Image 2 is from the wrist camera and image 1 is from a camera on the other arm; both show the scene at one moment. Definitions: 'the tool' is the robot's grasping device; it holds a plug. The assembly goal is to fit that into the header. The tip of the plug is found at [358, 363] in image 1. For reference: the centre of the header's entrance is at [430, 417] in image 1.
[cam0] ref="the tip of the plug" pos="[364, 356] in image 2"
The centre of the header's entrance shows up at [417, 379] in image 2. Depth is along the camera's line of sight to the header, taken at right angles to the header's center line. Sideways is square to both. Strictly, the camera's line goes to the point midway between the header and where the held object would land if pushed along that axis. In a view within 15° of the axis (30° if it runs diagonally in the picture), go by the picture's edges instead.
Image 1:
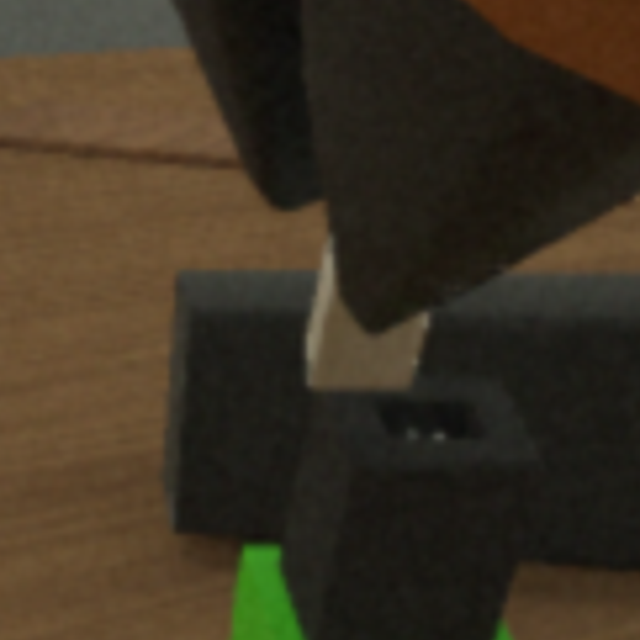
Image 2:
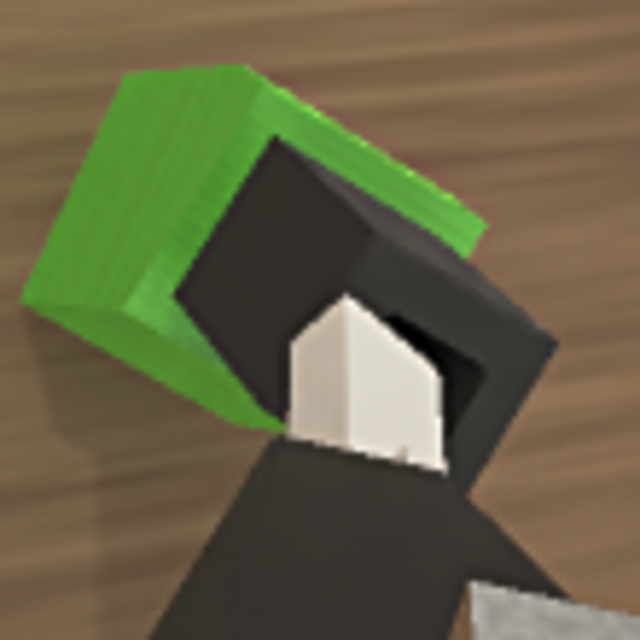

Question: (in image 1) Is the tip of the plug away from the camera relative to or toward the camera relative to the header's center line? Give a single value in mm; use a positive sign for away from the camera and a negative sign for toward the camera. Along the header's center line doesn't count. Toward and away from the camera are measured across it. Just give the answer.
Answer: -2.0
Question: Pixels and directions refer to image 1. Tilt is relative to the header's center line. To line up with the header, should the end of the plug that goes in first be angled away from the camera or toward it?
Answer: toward
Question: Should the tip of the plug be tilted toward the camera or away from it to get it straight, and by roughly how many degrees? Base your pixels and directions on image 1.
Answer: Toward the camera, 24°
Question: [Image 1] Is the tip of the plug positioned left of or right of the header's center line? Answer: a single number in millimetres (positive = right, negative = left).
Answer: -5.7
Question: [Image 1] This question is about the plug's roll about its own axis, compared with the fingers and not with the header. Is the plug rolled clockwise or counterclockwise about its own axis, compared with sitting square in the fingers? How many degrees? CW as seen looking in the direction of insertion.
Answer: clockwise, 30°
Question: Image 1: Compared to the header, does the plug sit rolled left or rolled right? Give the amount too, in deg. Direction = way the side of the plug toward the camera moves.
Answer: left, 7°
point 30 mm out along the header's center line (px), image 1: [526, 28]
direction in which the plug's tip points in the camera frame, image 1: [0.02, 0.45, 0.89]
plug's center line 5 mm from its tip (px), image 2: [365, 419]
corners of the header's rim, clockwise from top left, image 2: [390, 309], [490, 370], [443, 447], [342, 388]
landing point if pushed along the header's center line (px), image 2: [335, 325]
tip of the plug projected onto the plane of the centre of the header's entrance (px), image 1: [346, 415]
